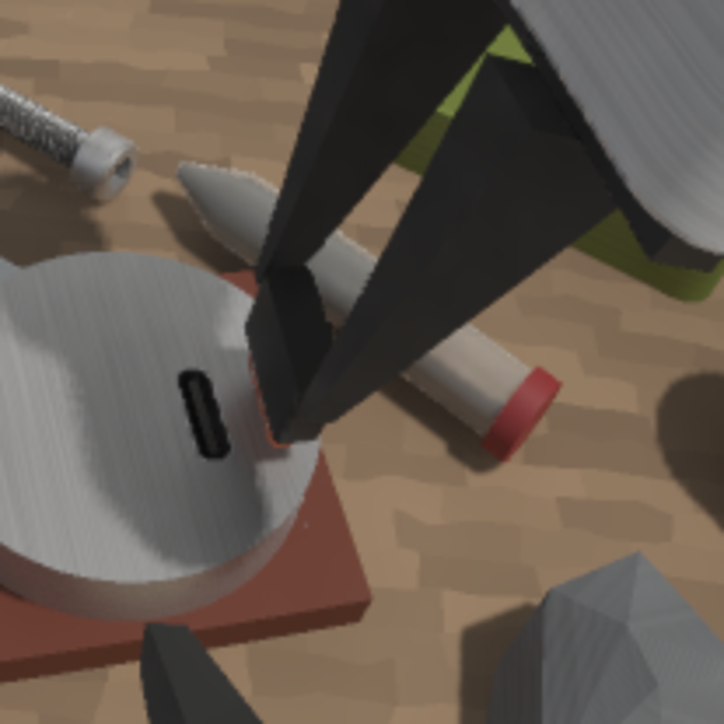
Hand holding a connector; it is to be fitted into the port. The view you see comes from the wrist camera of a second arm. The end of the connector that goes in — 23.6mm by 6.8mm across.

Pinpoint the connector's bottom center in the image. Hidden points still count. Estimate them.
(272, 398)
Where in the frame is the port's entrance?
(203, 413)
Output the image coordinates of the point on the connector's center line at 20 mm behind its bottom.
(293, 353)
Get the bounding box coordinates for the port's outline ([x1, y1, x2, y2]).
[178, 368, 230, 460]
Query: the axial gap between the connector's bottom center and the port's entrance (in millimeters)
3.0
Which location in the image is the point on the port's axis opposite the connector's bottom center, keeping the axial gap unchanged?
(205, 405)
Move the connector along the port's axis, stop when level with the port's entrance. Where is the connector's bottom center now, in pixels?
(269, 407)
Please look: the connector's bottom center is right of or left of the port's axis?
right
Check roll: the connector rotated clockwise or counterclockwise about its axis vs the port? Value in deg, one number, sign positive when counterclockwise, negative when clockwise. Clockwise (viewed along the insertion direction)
-1
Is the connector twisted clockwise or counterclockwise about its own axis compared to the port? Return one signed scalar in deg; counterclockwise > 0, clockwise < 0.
-1
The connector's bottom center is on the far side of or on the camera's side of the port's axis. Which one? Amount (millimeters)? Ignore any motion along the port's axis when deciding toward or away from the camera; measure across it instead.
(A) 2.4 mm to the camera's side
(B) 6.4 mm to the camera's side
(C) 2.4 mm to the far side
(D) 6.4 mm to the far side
D
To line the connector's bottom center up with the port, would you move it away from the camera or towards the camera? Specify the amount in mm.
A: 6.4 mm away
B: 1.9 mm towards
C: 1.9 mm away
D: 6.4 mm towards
D
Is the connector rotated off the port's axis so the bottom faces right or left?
left
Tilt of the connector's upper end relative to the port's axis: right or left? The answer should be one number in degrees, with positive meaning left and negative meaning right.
-4
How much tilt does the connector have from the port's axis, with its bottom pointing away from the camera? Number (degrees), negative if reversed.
8
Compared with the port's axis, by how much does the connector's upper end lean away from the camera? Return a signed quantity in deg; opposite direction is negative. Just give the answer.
-8
